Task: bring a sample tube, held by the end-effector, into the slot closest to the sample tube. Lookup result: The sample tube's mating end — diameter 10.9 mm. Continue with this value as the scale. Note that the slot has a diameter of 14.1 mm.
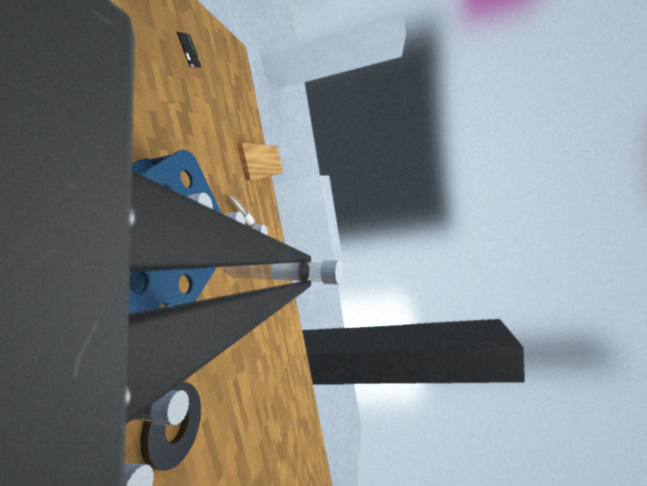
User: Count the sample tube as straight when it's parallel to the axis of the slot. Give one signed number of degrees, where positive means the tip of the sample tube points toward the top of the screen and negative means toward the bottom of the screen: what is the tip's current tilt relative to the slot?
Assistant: 6.2
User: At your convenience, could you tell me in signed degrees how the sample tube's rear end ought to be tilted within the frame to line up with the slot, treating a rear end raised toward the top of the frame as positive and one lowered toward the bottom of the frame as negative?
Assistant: +6.2°
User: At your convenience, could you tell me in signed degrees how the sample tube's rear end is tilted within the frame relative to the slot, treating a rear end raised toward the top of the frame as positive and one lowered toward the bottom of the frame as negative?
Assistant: -6.2°
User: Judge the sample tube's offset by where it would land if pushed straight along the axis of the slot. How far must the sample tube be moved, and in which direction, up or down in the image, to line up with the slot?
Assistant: 7 mm down
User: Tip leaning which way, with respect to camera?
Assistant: Away from the camera.
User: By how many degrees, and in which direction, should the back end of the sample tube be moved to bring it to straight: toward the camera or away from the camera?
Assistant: 9.2°, away from the camera
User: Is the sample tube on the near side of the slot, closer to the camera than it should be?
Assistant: Yes
